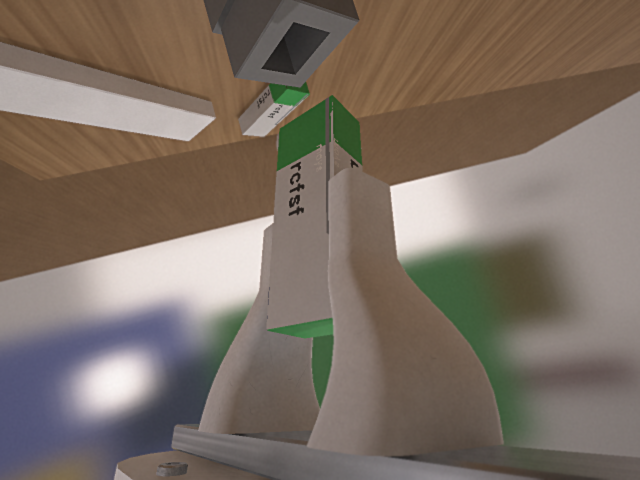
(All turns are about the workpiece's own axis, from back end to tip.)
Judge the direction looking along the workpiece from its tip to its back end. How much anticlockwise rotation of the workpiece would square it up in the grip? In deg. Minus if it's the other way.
-14

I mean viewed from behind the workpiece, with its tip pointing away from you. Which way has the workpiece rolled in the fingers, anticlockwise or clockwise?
clockwise

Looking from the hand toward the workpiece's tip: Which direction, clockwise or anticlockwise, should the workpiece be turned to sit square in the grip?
anticlockwise

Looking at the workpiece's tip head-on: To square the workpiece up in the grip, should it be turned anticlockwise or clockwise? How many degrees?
clockwise, 14 deg
